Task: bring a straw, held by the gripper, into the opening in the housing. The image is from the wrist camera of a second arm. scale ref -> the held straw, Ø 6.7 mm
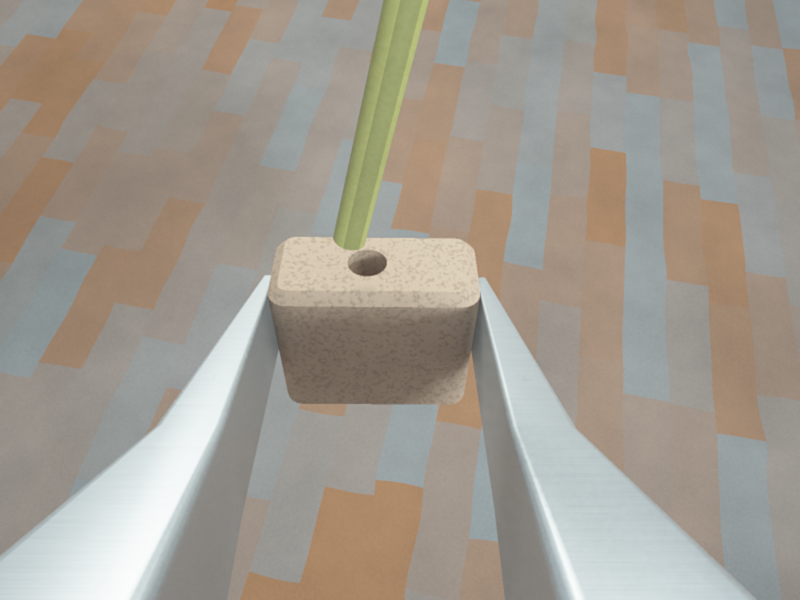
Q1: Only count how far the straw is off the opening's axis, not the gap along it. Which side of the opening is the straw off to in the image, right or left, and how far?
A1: Left, 3.6 mm
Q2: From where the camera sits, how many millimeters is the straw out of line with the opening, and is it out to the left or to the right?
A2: 3.6 mm, to the left
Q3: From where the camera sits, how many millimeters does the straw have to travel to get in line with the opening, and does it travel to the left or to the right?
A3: 3.6 mm, to the right
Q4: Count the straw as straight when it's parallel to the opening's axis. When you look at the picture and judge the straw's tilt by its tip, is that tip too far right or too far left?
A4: The tip is too far left.
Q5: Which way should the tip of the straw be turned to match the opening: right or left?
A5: Right
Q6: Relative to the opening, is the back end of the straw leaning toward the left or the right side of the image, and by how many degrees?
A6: Toward the right side, 13 degrees
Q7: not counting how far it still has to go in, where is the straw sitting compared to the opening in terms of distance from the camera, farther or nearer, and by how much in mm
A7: nearer, 1.8 mm
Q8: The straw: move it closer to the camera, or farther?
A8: Farther
